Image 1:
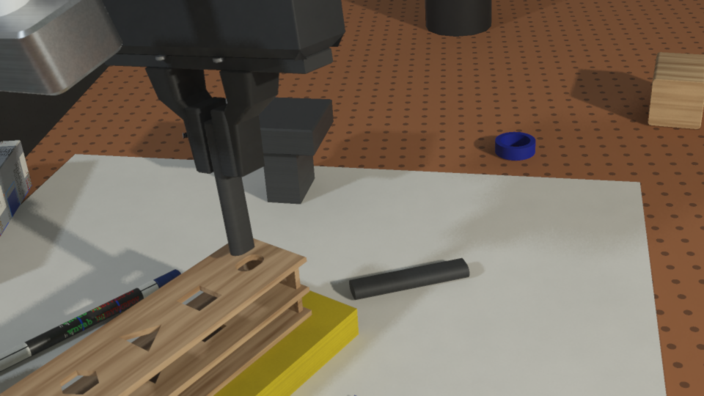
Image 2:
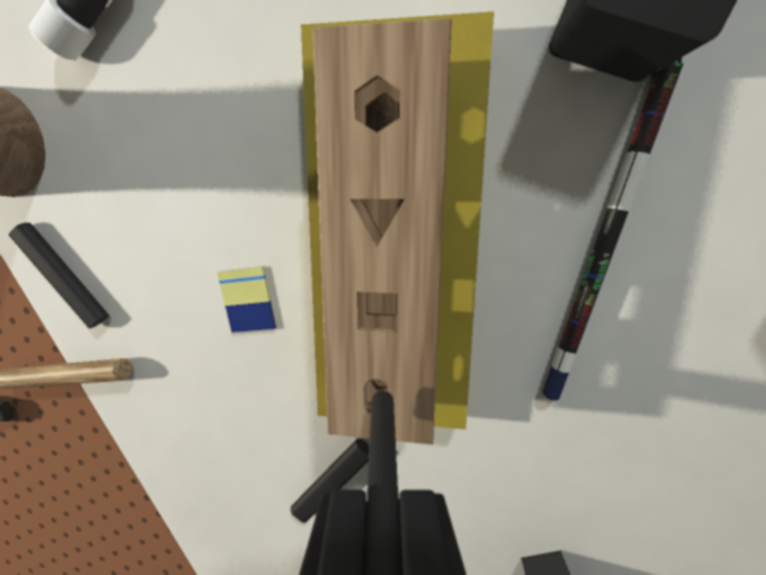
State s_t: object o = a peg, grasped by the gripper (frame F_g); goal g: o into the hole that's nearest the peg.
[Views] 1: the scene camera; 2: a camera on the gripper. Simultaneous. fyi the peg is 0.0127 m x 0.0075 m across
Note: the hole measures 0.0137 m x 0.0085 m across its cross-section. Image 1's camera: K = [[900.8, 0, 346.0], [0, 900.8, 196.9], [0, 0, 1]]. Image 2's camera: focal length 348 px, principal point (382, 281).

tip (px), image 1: (242, 250)
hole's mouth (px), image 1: (249, 262)
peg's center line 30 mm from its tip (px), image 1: (230, 187)
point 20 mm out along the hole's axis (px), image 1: (244, 224)
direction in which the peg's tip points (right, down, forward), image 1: [0.14, 0.93, 0.35]
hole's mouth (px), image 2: (376, 397)
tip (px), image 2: (382, 406)
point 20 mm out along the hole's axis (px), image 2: (366, 434)
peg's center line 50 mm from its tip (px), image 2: (382, 565)
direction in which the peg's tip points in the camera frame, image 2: [0.00, -0.29, 0.96]
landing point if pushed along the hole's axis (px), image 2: (385, 397)
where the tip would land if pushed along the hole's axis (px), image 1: (244, 261)
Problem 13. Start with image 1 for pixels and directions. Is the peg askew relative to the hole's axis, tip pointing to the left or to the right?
right
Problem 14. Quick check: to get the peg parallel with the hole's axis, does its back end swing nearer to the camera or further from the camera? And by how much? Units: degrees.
nearer, 8 degrees
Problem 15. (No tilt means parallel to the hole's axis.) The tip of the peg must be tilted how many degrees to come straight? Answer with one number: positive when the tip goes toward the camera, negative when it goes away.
-8°
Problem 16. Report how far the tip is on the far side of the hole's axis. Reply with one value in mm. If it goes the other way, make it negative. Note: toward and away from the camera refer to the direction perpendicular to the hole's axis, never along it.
1.9
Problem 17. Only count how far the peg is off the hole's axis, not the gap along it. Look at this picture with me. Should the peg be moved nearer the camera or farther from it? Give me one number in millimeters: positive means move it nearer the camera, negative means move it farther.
+1.9 mm
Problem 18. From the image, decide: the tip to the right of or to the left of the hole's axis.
left
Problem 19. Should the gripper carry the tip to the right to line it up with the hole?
yes
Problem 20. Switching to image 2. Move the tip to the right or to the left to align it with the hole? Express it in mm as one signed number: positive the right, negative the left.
-2.8
